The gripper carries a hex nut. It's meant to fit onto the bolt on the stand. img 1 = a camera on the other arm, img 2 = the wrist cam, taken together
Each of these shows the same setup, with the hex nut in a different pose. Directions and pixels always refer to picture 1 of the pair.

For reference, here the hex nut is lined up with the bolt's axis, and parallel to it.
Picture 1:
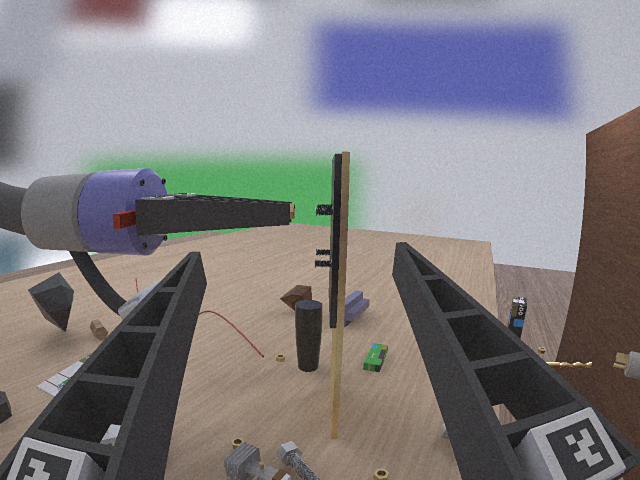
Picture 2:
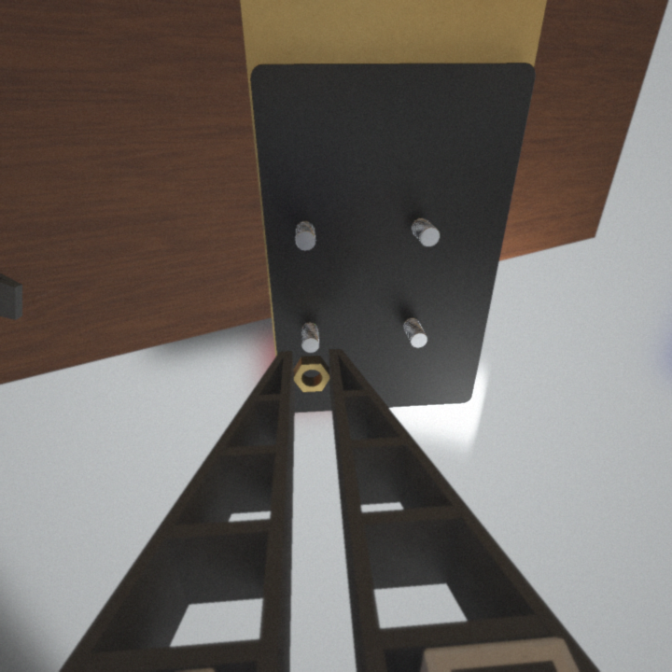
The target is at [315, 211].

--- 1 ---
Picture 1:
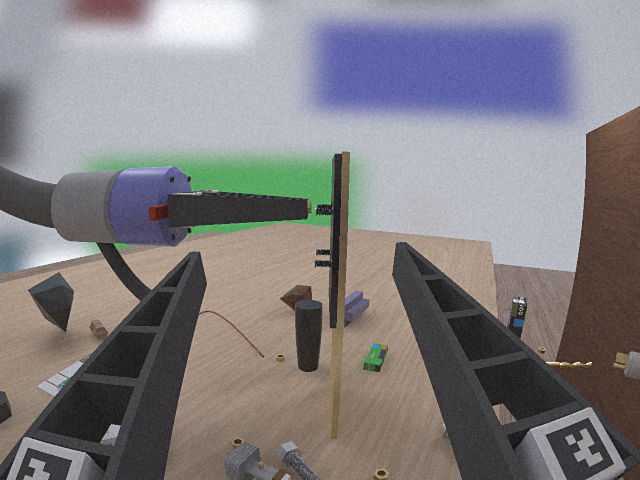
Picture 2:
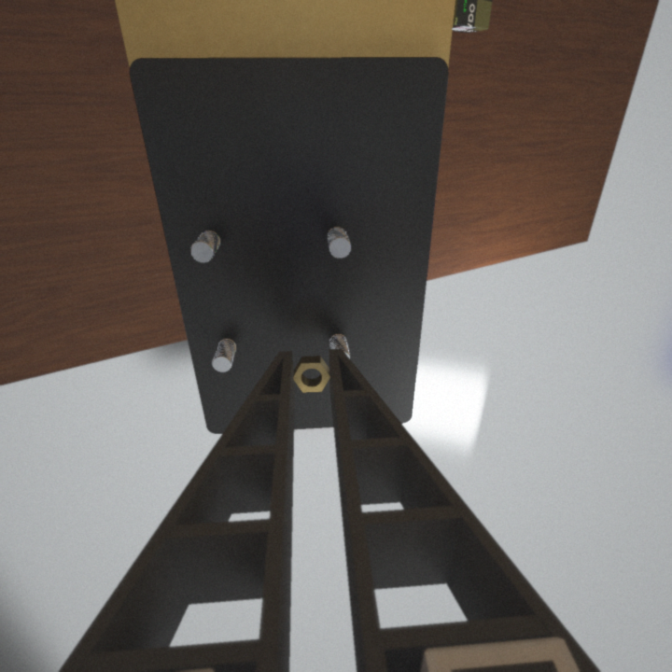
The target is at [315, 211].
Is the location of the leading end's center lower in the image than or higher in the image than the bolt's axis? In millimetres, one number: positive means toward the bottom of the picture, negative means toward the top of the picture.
-3.4

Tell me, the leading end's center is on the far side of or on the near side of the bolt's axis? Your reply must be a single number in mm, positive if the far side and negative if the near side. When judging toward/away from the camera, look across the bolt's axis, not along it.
27.4

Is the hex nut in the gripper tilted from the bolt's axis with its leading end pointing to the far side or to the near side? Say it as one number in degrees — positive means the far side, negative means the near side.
1

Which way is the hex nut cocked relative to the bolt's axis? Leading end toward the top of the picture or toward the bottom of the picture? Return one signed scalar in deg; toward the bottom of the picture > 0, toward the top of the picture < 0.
-6
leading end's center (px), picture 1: [311, 206]

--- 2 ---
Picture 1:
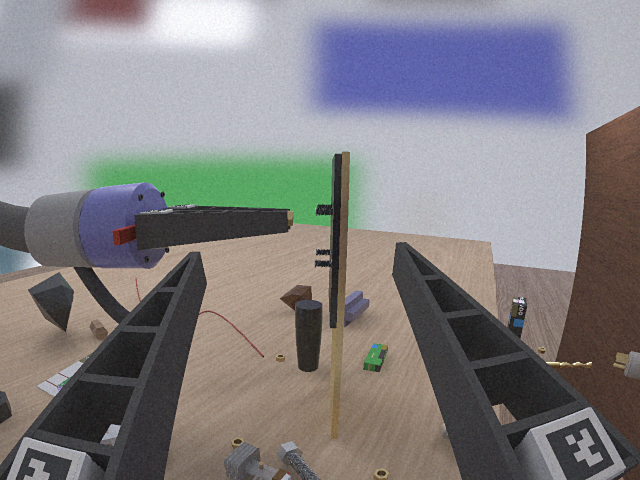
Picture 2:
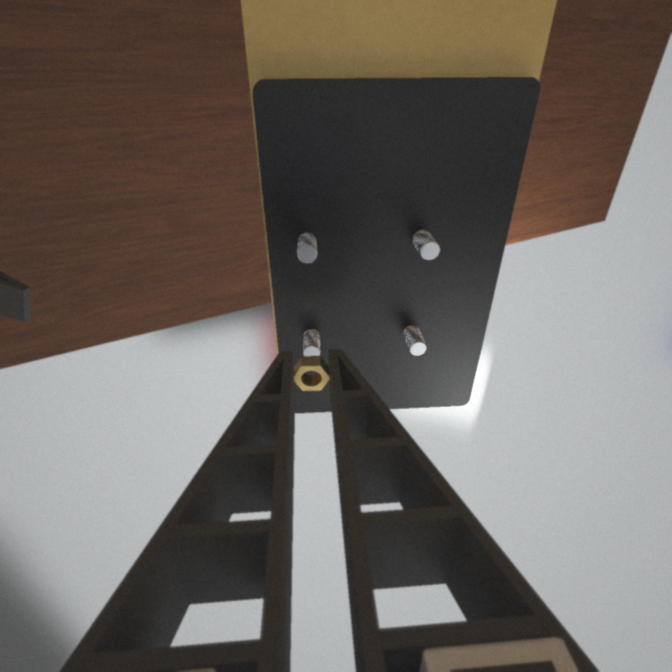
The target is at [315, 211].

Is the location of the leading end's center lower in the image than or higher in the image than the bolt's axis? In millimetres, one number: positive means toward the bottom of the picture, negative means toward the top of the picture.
5.0

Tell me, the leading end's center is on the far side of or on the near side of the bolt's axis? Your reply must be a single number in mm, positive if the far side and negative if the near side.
0.5

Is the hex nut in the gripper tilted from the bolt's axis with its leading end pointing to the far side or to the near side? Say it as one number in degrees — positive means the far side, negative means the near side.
2

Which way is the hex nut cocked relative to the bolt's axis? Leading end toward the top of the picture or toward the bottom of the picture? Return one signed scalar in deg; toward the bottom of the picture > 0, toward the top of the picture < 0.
4
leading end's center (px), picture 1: [293, 218]

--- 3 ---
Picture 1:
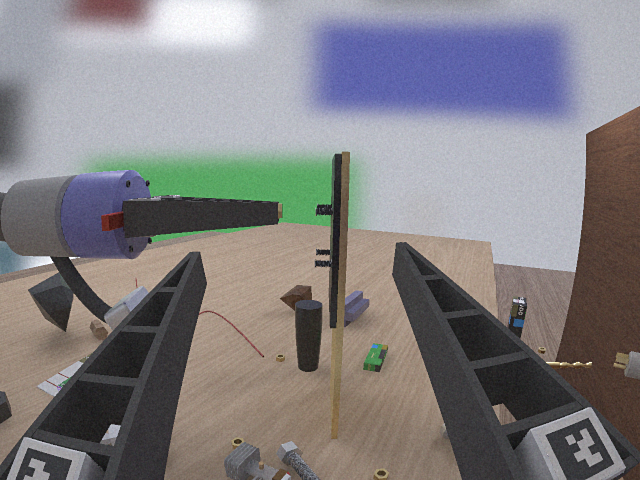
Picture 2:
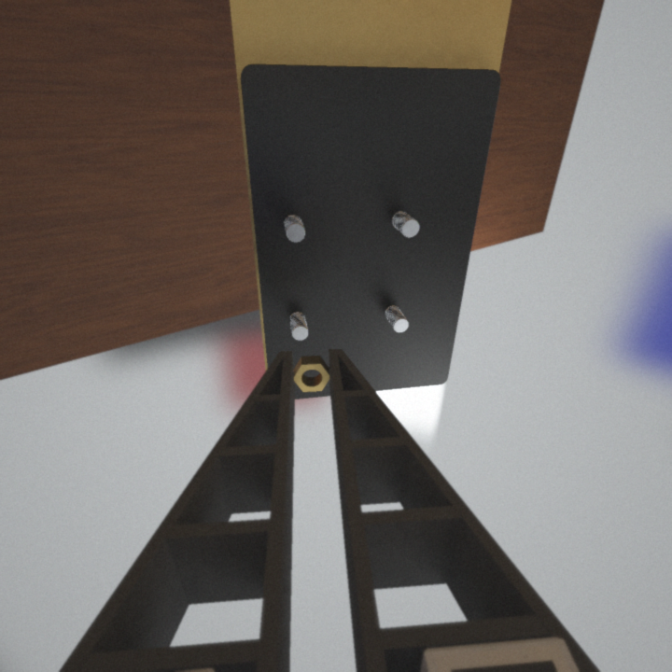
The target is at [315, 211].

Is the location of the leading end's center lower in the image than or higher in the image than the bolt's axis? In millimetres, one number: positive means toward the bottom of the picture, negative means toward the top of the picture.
-0.2

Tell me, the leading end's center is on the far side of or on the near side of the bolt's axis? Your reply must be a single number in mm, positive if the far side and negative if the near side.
1.3

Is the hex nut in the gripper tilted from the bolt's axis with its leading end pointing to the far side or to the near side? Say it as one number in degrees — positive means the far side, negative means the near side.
5

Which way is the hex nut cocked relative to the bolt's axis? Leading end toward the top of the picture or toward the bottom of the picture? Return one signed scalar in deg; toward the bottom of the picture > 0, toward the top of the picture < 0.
-1
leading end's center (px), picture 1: [282, 210]

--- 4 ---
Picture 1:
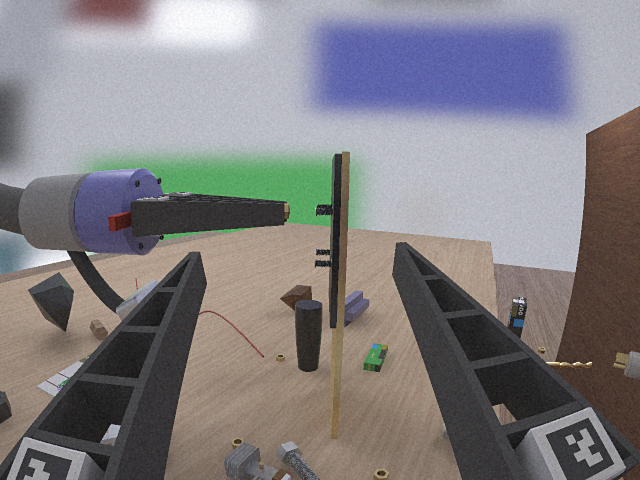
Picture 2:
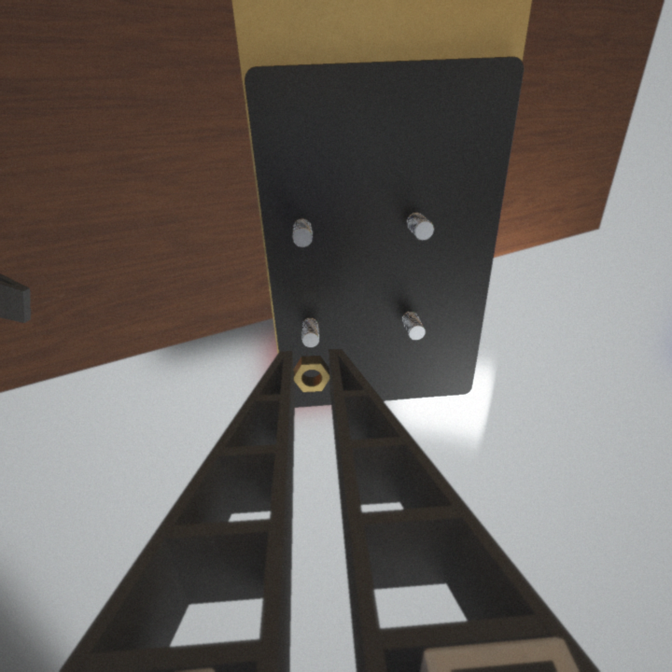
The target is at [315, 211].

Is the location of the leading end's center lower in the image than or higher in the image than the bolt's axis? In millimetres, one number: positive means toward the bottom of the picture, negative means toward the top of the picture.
0.0

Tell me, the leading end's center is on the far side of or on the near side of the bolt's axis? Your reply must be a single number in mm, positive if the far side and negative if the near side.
-0.1

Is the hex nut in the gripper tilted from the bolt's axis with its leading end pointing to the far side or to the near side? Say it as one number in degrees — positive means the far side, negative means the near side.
0

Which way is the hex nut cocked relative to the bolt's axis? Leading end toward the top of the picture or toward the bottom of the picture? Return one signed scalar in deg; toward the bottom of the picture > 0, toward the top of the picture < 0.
0
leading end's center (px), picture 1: [289, 211]
